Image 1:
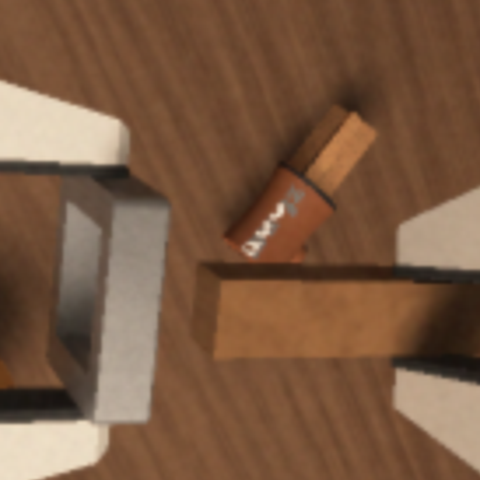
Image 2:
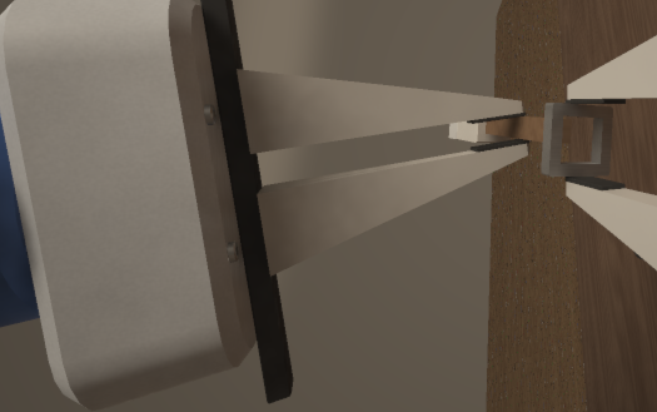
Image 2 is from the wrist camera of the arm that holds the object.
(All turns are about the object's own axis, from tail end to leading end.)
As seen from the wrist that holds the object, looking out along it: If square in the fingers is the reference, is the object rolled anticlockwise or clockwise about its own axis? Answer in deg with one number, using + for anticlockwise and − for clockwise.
-3
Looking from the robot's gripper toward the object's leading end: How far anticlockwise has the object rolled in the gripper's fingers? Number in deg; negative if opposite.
-3
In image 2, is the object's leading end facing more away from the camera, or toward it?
Away
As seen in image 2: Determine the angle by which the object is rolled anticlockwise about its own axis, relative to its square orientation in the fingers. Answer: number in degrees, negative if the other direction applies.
-3
